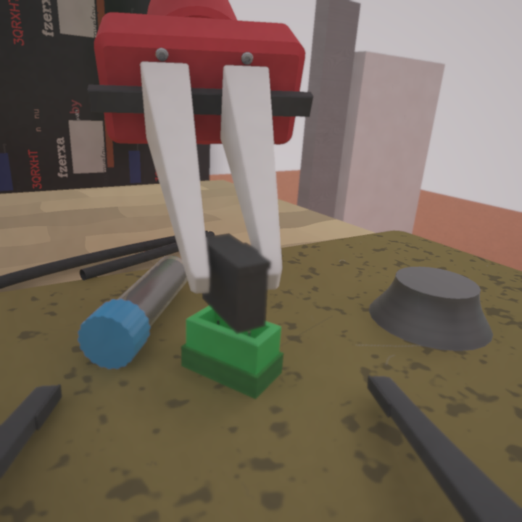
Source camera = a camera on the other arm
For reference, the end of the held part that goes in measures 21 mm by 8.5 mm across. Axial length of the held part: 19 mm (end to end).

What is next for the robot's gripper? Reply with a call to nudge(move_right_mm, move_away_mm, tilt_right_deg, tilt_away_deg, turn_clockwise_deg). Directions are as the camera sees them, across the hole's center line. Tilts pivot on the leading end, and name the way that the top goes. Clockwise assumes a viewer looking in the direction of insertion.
nudge(0.5, 16.4, 1, 2, -28)

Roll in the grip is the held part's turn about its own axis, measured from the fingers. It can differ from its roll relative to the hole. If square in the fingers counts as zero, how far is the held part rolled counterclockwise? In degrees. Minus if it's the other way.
20

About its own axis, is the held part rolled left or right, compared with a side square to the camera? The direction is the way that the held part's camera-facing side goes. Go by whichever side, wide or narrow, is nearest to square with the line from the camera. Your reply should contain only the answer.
Right
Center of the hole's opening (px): [233, 322]
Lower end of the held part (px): [232, 312]
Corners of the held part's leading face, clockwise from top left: [202, 299], [228, 293], [265, 326], [236, 335]
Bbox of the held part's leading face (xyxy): [202, 293, 265, 335]
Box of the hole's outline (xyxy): [197, 307, 270, 338]
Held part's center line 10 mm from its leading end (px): [232, 279]
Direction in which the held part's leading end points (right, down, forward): [-0.03, 0.92, 0.40]
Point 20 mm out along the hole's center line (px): [236, 263]
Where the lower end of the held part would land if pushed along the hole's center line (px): [230, 350]
